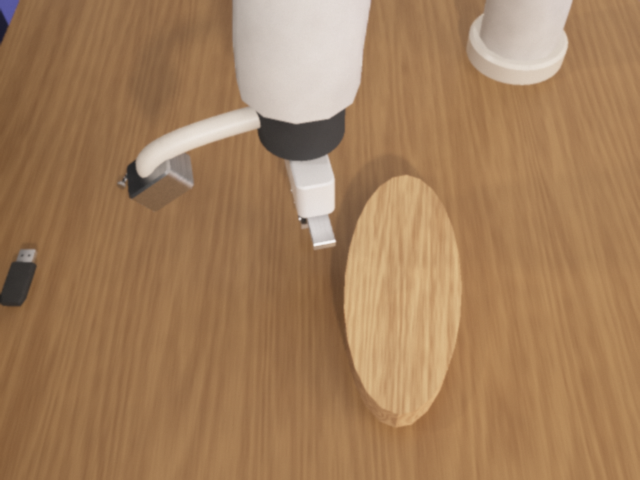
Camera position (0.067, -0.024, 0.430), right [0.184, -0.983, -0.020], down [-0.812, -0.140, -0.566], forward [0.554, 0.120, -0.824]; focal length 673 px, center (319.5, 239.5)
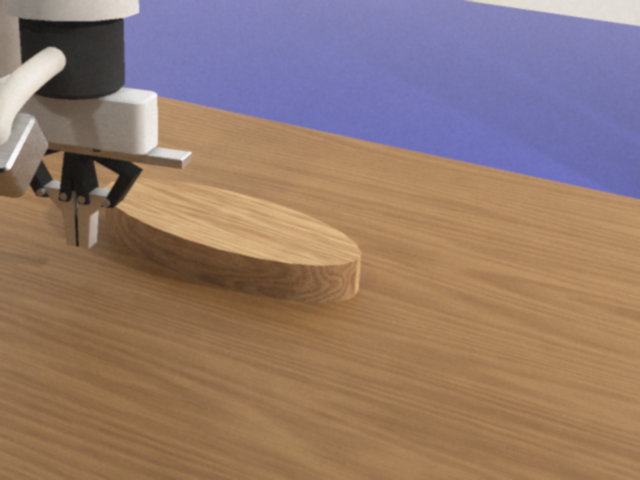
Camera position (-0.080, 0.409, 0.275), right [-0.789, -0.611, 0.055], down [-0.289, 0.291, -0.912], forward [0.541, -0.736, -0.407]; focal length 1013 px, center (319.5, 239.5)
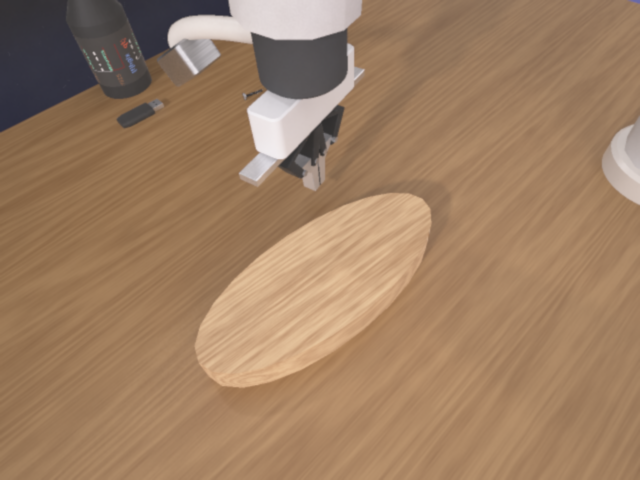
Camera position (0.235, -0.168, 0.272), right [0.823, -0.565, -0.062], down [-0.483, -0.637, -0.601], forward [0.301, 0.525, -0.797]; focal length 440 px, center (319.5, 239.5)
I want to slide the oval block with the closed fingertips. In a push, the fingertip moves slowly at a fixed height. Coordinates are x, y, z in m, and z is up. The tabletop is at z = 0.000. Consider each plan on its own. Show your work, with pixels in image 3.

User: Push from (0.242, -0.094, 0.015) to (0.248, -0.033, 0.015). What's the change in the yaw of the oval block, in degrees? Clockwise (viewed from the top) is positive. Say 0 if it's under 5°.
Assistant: Center of mass: (324, 280)
Path: (283, 425) to (240, 338)
Looking along the push, its line passes 0.067 m left of the center of mass.
Pushing on the left turns it clockwise.
Answer: 17

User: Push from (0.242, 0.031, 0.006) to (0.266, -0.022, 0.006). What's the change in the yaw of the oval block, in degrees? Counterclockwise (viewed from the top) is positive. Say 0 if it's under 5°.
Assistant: Center of mass: (324, 280)
Path: (195, 281) to (259, 317)
Looking along the push, its line passes 0.043 m right of the center of mass.
Pushing on the right turns it counterclockwise.
Answer: 12
